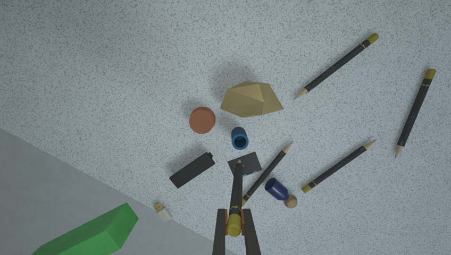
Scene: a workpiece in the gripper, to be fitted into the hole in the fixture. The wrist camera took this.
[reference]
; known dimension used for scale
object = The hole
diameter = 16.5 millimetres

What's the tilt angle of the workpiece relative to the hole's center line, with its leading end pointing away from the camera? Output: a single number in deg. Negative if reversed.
3.2

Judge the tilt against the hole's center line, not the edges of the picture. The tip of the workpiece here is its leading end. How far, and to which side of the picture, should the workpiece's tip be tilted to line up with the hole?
4.9° to the left

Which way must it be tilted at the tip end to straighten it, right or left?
left

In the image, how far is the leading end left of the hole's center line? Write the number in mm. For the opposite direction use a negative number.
5.2

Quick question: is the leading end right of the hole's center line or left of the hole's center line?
Left

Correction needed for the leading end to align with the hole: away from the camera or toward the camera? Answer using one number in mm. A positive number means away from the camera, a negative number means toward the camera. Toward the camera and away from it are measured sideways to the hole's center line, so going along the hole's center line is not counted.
-19.1

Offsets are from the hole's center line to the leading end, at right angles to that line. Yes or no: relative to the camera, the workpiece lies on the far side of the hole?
Yes

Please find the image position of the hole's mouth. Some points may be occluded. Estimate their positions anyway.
(240, 142)

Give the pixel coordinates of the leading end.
(239, 159)

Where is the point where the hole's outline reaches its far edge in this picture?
(241, 147)

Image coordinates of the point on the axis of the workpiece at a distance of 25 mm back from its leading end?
(239, 167)

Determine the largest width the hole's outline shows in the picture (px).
12

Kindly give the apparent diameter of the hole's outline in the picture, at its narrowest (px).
11

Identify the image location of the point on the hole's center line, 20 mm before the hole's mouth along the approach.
(241, 146)

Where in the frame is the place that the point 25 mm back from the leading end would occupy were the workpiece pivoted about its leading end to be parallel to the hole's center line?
(241, 167)

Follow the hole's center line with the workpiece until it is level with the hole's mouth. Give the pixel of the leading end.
(238, 155)
